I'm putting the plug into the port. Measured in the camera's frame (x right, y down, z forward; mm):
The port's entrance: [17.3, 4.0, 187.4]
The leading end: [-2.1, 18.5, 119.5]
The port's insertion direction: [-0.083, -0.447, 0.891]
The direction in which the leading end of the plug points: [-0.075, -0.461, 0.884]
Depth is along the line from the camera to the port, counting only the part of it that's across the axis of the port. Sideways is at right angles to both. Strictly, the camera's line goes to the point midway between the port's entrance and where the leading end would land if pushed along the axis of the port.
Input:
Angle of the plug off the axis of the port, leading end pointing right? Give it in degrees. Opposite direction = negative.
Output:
1
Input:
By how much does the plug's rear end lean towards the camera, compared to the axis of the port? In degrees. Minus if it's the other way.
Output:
-1
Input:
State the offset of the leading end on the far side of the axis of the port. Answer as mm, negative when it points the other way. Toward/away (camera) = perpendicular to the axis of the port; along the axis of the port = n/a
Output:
-23
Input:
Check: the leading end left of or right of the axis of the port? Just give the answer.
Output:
left
